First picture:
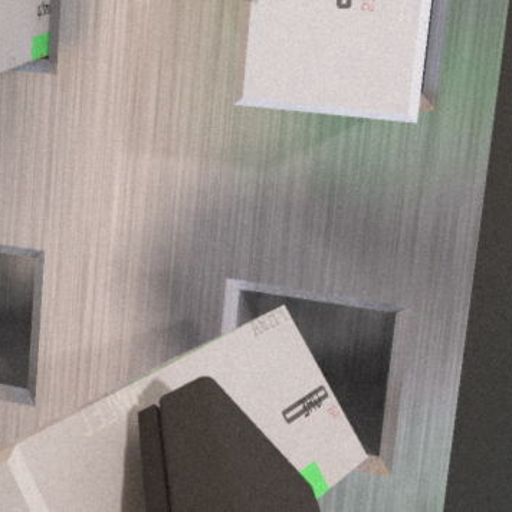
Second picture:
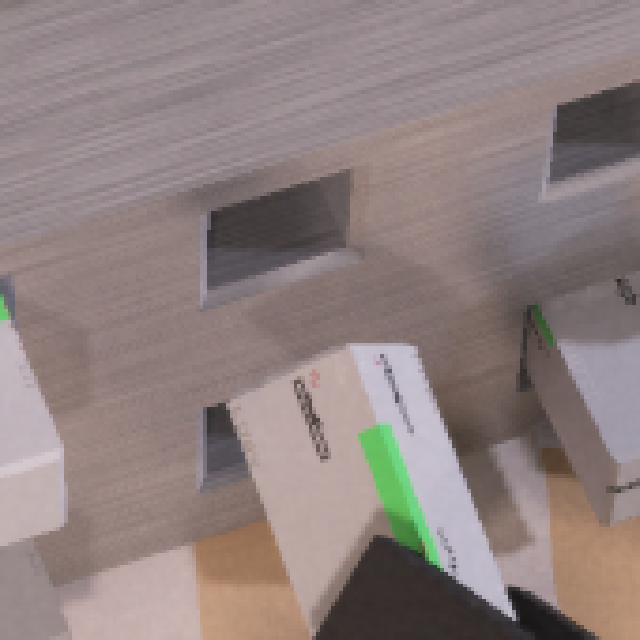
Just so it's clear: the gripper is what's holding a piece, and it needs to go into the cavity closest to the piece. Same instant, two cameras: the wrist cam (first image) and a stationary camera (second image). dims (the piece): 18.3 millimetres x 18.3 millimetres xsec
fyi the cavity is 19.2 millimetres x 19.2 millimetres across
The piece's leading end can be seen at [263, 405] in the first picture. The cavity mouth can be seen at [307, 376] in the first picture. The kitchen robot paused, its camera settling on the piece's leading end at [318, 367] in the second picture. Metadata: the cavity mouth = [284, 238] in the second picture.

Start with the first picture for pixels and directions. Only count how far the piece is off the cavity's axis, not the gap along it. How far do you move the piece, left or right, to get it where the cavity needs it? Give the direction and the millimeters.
4 mm right
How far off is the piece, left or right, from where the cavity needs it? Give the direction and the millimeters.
4 mm left
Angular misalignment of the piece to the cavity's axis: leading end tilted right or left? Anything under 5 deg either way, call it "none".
Right
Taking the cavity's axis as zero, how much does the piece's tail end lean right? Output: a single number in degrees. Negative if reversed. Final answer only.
-18
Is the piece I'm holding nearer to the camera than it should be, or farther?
It's nearer than it should be.
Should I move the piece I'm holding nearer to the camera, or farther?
I should move it farther.
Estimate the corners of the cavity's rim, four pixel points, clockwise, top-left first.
[237, 292], [396, 316], [378, 461], [224, 432]
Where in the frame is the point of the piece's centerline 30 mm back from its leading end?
[126, 493]
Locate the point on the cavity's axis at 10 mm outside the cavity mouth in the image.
[300, 404]
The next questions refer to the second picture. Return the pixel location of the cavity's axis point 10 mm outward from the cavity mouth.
[312, 301]
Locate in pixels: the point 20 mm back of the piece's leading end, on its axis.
[373, 518]
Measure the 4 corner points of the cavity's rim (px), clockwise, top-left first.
[213, 218], [358, 173], [352, 257], [211, 301]
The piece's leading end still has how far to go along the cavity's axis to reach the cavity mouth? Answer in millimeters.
17 mm
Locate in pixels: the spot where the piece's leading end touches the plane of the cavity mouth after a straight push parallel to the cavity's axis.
[269, 258]
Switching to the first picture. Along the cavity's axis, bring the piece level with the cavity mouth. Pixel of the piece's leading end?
[279, 357]
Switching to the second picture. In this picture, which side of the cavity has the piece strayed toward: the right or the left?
It has strayed toward the left.
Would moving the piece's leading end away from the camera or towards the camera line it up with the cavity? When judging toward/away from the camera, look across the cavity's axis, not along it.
Towards
